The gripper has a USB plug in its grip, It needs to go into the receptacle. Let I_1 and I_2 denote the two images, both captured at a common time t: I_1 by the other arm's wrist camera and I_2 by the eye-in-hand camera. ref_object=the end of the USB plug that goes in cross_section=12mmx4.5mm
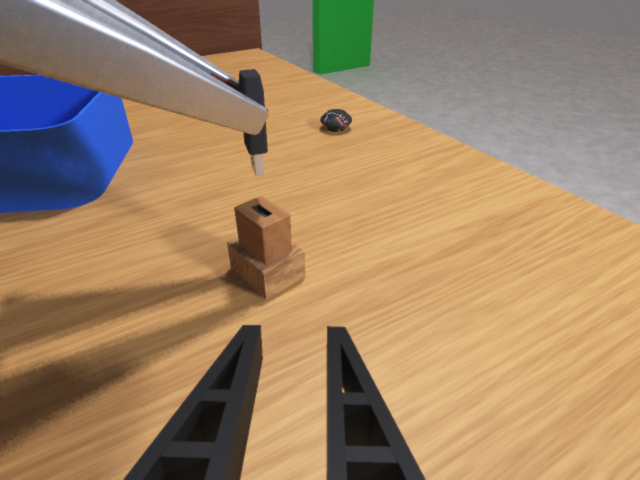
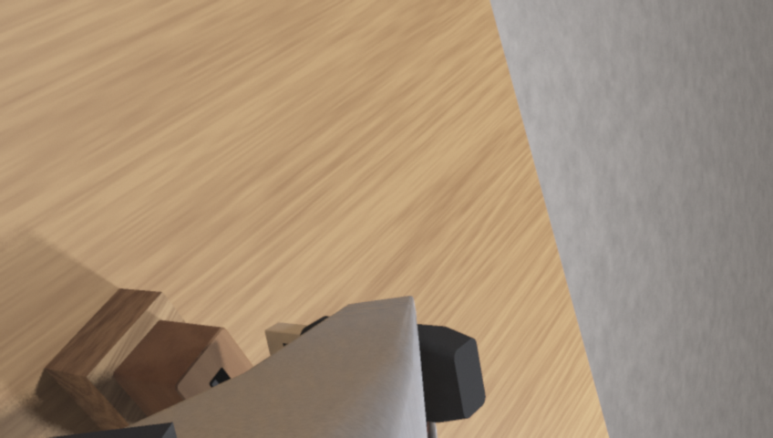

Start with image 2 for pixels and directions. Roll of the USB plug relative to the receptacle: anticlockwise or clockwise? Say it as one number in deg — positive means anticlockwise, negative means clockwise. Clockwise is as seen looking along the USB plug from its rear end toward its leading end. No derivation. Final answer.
-24
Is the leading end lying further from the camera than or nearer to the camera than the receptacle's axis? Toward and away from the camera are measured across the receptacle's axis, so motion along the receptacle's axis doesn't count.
Nearer
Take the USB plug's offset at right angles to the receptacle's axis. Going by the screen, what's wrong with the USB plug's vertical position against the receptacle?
It's high
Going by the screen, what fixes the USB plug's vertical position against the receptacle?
Bring it lower
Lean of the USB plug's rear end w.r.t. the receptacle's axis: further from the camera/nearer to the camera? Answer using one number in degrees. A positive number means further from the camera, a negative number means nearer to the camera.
0
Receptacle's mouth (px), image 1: [261, 210]
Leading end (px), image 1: [257, 170]
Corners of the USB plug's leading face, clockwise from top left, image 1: [251, 165], [259, 164], [264, 175], [255, 176]
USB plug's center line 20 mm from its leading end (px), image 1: [254, 132]
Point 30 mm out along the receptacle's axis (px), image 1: [256, 155]
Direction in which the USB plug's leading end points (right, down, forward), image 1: [0.00, 0.82, 0.58]
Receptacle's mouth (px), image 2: [229, 393]
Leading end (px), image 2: [277, 352]
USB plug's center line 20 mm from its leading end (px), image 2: [350, 362]
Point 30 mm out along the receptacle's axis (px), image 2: [329, 413]
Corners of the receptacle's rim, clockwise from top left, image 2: [221, 366], [249, 402], [237, 420], [208, 383]
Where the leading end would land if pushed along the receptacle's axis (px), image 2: [223, 345]
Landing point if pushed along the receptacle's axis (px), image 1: [260, 199]
